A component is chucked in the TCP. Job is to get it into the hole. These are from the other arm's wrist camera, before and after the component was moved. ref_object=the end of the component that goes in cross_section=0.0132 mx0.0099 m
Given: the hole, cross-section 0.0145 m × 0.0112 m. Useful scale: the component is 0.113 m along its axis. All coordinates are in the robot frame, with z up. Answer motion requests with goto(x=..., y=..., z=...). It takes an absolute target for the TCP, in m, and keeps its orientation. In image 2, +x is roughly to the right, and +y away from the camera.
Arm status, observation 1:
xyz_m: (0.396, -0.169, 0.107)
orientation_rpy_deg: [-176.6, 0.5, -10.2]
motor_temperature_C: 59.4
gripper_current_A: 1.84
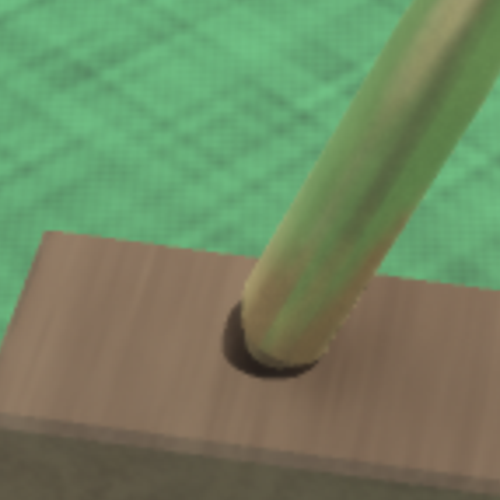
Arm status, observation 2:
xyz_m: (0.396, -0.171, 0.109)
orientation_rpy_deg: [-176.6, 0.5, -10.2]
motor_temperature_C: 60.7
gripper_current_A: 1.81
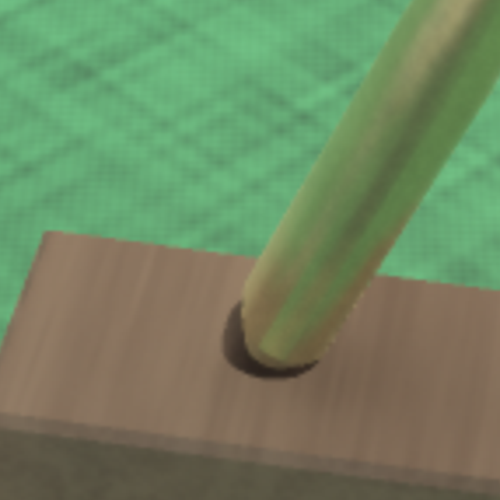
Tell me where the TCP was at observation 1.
(0.396, -0.169, 0.107)

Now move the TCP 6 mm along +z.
goto(x=0.396, y=-0.171, z=0.115)
